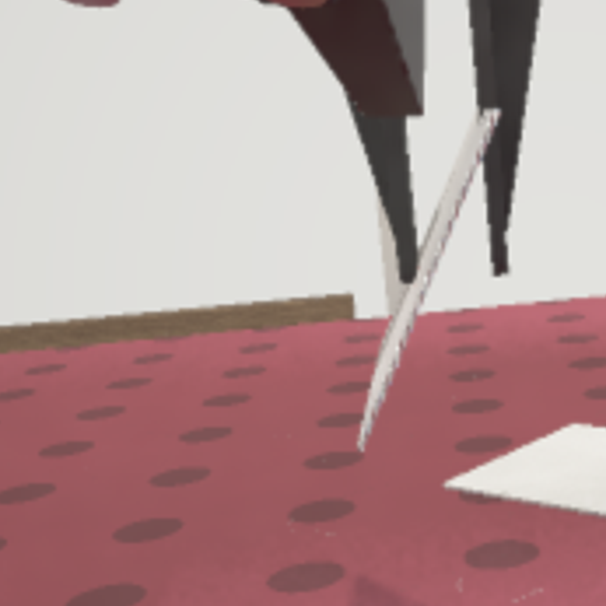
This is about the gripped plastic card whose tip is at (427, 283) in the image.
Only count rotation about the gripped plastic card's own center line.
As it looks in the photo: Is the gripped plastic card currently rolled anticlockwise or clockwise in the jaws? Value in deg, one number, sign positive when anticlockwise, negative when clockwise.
-27

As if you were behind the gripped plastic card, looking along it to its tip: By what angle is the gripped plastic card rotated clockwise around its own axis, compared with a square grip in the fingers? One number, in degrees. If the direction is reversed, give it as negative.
-27

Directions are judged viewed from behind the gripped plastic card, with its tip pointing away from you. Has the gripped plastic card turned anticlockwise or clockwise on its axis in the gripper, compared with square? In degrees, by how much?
Anticlockwise, 27°

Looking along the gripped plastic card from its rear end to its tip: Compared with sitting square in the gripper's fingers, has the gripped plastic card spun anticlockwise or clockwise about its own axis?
Anticlockwise
